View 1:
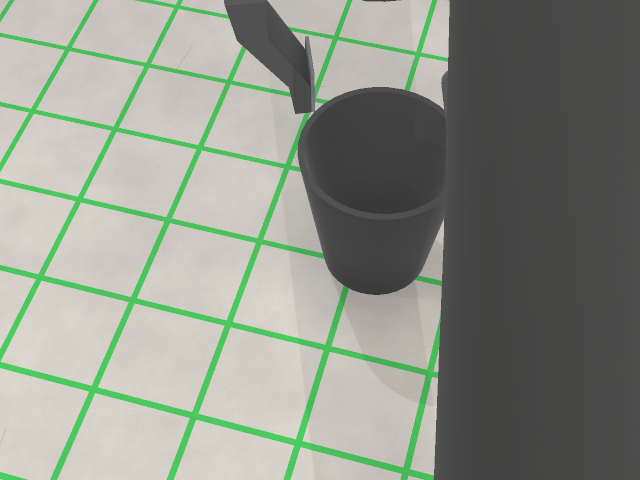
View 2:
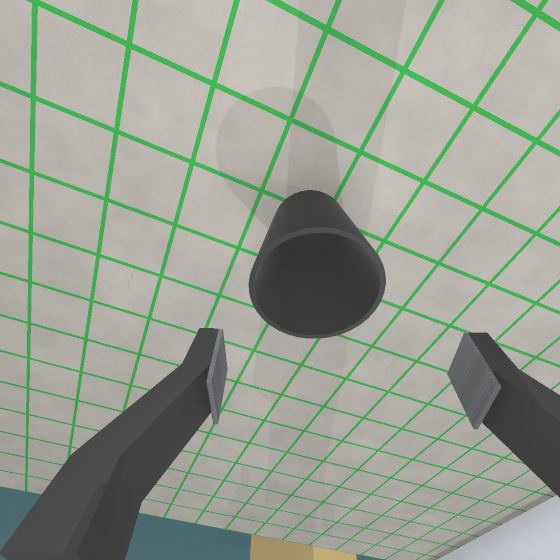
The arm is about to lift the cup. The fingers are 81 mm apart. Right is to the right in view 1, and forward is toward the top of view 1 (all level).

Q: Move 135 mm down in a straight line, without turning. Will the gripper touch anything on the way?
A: No.
